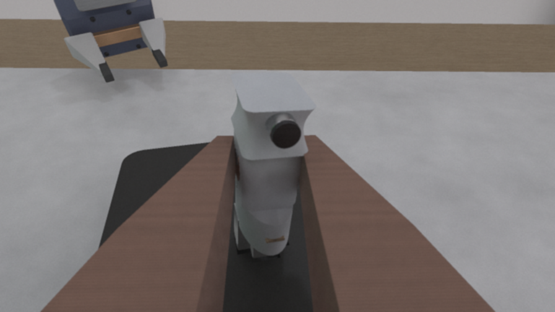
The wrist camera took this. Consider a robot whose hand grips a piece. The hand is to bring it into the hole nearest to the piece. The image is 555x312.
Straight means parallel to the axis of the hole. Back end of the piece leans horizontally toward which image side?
Right
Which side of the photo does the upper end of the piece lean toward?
The right.
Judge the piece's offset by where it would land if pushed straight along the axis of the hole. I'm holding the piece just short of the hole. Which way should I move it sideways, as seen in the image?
Right.
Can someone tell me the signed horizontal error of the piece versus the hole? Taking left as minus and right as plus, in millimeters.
-0.8 mm
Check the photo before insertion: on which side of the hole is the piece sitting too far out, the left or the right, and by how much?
The left, 0.8 mm
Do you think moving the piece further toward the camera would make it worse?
Yes
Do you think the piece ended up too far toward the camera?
Yes
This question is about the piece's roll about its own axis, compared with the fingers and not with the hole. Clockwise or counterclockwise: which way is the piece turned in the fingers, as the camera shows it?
counterclockwise
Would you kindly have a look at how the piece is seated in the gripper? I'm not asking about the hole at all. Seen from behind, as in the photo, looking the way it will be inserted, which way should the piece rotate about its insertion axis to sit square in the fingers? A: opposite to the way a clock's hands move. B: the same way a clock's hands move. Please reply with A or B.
B
